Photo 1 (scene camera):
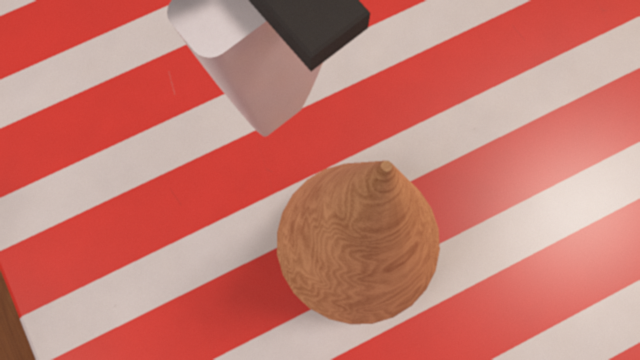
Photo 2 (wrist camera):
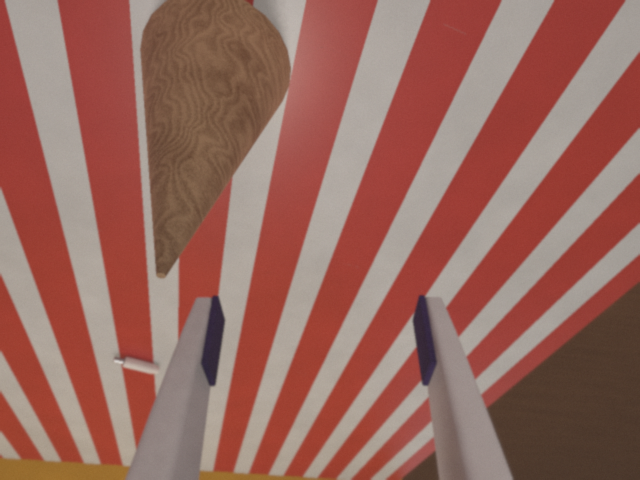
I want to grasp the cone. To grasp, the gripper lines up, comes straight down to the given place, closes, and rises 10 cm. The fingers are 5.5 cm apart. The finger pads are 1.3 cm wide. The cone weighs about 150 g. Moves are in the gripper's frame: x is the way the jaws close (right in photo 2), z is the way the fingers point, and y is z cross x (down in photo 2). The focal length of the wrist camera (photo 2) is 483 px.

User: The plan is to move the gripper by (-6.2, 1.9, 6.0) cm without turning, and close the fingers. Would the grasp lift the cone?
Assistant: Yes

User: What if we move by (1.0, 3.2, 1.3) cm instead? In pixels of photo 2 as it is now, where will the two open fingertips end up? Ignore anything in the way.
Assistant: (270, 327) and (425, 327)

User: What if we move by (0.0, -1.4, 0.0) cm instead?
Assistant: (214, 279) and (422, 278)

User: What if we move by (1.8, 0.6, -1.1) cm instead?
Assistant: (286, 351) and (483, 351)

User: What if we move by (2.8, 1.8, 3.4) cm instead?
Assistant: (321, 255) and (473, 255)
